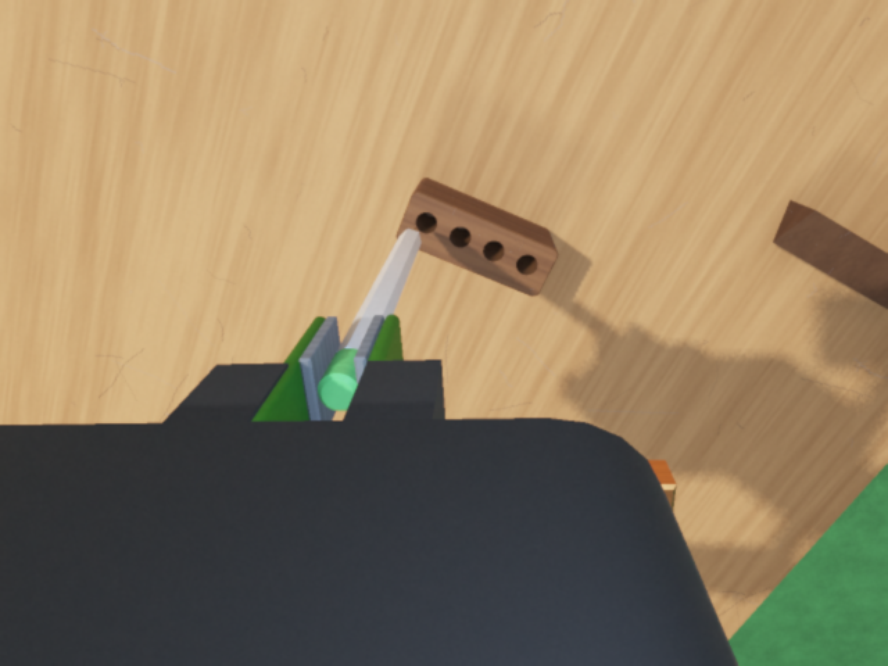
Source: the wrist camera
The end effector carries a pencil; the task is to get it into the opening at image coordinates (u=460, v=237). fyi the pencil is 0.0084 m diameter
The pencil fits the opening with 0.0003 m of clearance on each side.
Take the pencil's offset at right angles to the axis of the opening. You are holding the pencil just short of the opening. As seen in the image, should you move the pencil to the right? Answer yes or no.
Yes

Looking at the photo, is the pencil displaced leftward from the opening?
Yes

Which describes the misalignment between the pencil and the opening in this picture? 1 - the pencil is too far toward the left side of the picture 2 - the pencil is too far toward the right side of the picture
1

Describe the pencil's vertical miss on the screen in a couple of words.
Too far up

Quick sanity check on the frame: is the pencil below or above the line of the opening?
Above

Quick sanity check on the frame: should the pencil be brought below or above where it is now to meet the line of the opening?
Below
